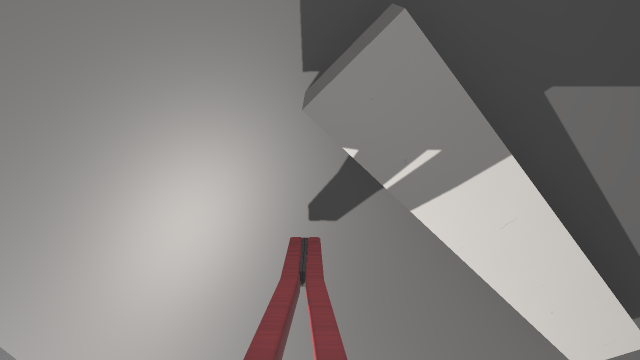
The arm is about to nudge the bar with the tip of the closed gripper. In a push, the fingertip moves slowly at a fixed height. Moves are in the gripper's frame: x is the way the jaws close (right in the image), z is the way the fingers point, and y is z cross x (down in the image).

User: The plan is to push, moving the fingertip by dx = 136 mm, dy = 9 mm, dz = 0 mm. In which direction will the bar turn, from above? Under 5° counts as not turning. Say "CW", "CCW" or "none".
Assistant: none

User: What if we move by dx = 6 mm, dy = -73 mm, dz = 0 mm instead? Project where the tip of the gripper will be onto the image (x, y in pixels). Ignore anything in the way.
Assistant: [313, 104]

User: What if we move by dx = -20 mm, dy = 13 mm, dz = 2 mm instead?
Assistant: [269, 259]
